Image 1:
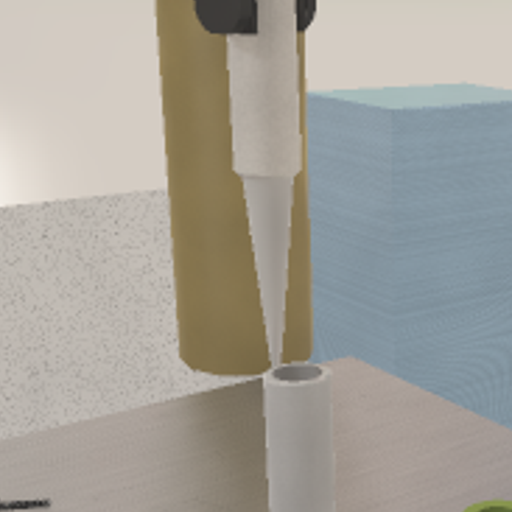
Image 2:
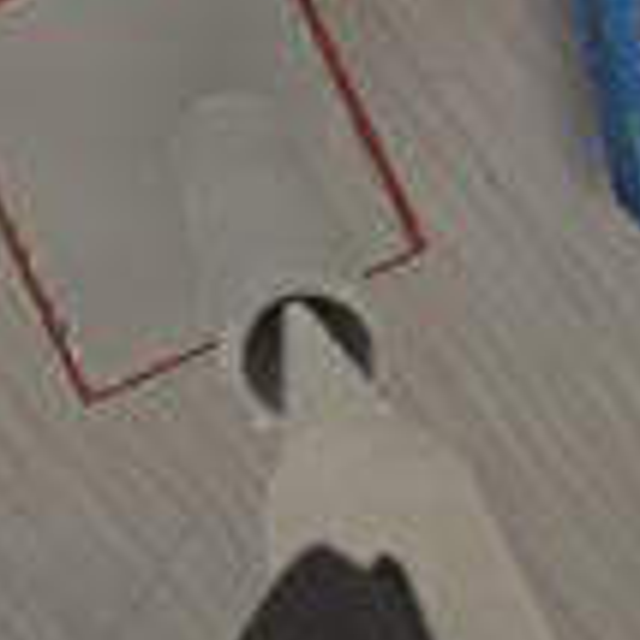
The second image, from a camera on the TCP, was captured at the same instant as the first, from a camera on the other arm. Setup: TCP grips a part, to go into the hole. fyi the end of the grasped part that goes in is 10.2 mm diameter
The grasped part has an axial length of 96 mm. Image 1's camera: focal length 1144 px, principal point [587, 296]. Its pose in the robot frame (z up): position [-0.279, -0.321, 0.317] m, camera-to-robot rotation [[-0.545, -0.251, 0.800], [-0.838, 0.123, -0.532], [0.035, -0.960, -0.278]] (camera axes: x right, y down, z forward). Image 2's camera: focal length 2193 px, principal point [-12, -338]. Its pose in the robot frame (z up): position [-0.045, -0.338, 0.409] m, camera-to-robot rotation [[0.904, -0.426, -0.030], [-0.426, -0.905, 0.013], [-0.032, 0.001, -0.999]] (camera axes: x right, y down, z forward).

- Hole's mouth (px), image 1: [297, 372]
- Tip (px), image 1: [276, 364]
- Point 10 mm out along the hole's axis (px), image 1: [295, 328]
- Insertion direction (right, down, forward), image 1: [-0.04, 0.96, 0.28]
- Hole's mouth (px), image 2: [308, 358]
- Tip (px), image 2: [296, 314]
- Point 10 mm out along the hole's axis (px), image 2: [323, 400]
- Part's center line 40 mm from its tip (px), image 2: [366, 508]
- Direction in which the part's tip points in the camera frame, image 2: [0.03, 0.00, 1.00]
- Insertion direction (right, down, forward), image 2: [0.03, 0.00, 1.00]
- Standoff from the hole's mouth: 2 mm
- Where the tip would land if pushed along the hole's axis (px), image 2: [293, 306]
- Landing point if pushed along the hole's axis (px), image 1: [276, 374]
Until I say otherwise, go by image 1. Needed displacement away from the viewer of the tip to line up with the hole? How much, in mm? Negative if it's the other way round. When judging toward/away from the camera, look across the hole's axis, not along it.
1
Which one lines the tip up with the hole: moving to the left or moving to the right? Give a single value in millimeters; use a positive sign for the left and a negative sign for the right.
-4
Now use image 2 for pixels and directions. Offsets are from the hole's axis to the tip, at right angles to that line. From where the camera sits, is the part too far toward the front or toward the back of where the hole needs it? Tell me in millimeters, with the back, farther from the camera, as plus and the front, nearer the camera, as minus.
-4 mm
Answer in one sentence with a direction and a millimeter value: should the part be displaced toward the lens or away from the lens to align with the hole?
It should be displaced 4 mm away from the lens.
